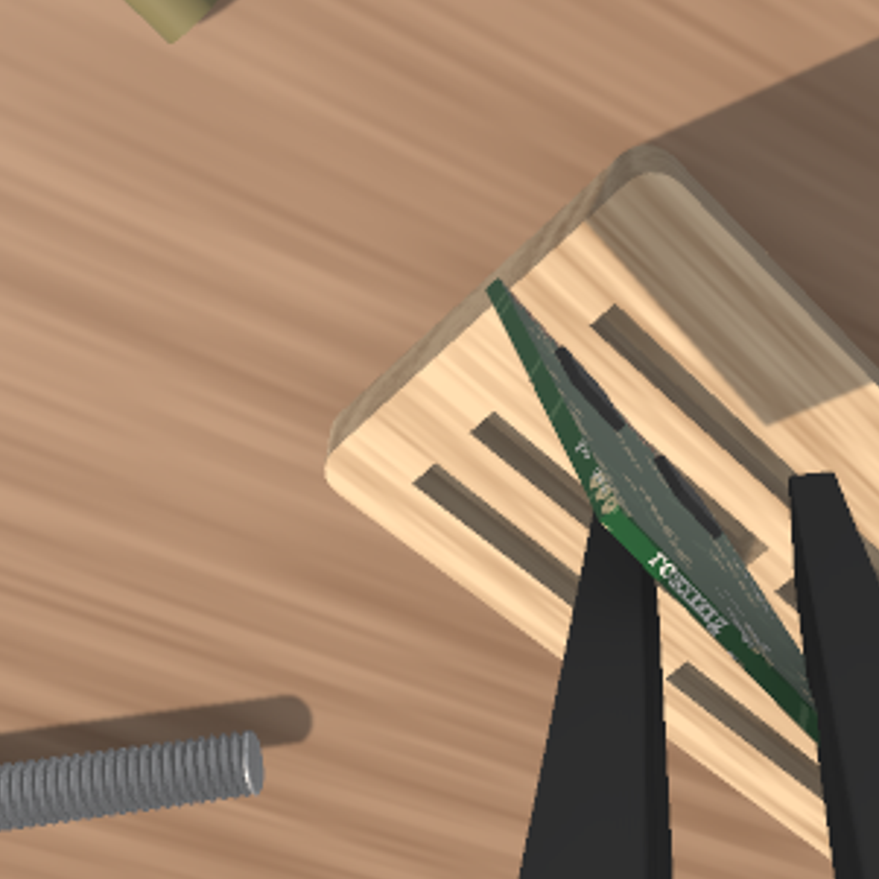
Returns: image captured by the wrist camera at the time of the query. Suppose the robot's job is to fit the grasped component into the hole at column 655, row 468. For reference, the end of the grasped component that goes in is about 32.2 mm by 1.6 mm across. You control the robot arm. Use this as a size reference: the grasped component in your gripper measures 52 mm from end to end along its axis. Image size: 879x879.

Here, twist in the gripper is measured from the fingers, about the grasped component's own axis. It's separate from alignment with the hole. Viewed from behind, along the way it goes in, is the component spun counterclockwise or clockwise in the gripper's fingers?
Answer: counterclockwise
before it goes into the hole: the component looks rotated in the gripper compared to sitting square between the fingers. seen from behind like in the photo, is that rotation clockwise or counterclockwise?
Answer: counterclockwise
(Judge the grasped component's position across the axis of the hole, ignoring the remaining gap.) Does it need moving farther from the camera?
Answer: Yes.
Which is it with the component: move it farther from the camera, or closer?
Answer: Move it farther from the camera, 15.9 mm.
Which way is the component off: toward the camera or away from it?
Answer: Toward the camera, 15.9 mm.
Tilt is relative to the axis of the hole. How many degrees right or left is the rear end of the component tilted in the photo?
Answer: 9° right.
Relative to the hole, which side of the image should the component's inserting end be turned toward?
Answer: Right
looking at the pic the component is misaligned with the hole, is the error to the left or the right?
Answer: to the left
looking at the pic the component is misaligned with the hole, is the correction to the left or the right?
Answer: to the right
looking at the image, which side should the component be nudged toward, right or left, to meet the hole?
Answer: right
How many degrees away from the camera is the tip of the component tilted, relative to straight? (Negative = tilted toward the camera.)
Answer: 7°
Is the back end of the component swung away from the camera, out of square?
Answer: No
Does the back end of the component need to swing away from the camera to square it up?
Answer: Yes
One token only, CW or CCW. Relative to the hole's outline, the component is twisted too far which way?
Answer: CW
